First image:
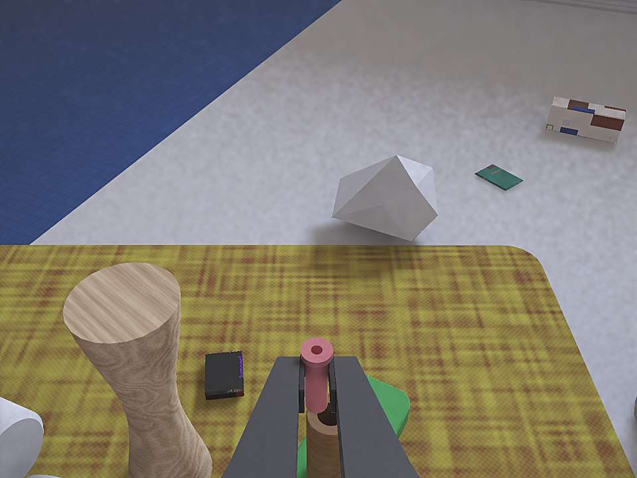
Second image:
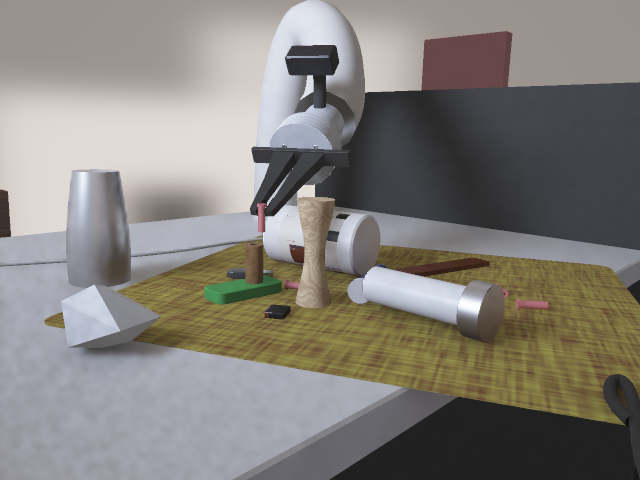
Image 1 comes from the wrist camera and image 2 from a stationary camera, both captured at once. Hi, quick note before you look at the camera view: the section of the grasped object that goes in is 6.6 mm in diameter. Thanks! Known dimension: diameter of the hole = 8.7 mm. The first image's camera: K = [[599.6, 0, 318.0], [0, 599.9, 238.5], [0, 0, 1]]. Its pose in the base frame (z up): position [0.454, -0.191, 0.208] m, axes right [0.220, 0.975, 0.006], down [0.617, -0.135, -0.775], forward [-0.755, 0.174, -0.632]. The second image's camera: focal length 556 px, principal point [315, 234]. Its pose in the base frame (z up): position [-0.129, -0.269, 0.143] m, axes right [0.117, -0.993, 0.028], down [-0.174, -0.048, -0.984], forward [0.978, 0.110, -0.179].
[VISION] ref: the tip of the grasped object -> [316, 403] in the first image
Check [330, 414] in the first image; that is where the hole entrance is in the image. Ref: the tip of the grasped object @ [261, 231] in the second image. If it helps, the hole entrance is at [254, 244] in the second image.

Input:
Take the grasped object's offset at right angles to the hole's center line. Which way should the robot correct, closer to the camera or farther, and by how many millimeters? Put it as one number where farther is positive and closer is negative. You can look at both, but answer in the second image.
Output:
-2 mm
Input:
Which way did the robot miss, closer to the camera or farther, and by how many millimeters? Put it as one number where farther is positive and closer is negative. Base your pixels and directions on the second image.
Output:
+2 mm
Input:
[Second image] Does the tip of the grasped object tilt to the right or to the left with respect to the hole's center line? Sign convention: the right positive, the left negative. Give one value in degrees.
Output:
0
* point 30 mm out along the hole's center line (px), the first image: [332, 352]
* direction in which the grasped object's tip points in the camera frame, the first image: [-0.01, 0.78, 0.63]
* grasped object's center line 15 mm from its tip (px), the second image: [261, 214]
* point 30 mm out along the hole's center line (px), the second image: [255, 210]
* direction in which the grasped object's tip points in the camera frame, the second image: [-0.03, 0.98, 0.18]
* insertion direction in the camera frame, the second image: [-0.03, 0.98, 0.18]
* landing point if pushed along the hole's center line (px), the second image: [261, 244]
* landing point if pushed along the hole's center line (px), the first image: [316, 425]
